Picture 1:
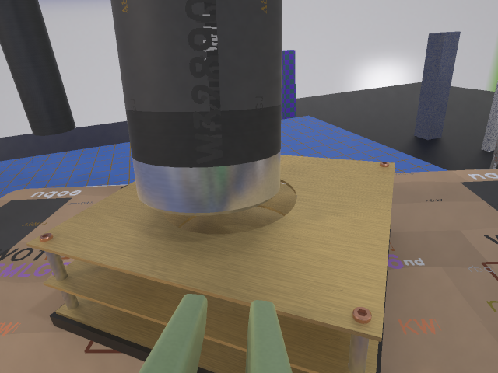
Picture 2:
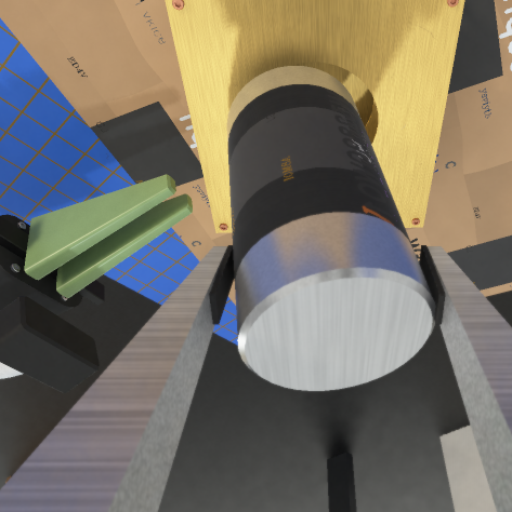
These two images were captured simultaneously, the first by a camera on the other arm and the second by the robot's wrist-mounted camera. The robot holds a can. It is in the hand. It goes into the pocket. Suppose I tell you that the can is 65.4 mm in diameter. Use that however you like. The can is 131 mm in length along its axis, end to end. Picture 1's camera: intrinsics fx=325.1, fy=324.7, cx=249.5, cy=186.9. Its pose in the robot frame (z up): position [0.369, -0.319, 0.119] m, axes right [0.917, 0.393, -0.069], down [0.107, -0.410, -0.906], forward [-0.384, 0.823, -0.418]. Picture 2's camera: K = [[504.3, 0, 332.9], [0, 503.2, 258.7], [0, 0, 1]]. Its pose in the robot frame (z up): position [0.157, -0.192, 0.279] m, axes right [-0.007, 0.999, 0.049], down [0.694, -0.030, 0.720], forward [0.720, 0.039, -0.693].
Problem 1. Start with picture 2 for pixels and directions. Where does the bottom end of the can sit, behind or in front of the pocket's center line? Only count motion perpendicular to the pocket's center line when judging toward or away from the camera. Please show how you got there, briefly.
Picture 2: leading end at (293, 127), pocket at (314, 124)
Picture 1: leading end at (210, 190), pocket at (230, 197)
Let g be the gap along the axis, d the offset away from picture 2's camera, and s the offset to the right in picture 2
s ≈ -10.6 mm
In picture 2 it looks 0.9 mm out along the axis: 0.52 g + 0.86 d + 0.03 s = 0.9
In picture 1 it looks 4.6 mm out along the axis: 0.9 g - 0.22 d + 0.38 s = 4.6
Solving: g = 8.7 mm, d = -3.8 mm
=> in front

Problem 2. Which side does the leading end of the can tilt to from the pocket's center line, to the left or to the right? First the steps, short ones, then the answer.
Leading end at (293, 127)
50 mm back along its center line: (306, 188)
If it were straight, that would be at (292, 189)
The difference has a component of 14.2 px to the right
At about 2.32 px/mm, that's 14.2 / 2.32 = 6.1 mm
Its rear end leans asin(6.1 / 50) = 7° that way, so its leading end points to the left
=> left

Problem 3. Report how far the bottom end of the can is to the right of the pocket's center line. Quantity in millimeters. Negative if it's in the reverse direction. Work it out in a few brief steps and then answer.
Leading end at (293, 127), pocket at (314, 124)
Gap along the axis ≈ 8.7 mm
Pushed straight in, it lands at (293, 117)
Its miss has a component of 20.7 px to the left
Scale that way ≈ 1.94 px/mm
Offset = 20.7 / 1.94 = 10.7 mm
=> -10.7
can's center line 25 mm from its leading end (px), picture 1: (207, 137)
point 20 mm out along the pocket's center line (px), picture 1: (226, 160)
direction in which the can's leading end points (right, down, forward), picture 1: [0.02, 0.95, 0.31]
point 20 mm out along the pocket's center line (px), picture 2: (315, 146)
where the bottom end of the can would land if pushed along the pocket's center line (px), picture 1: (212, 206)
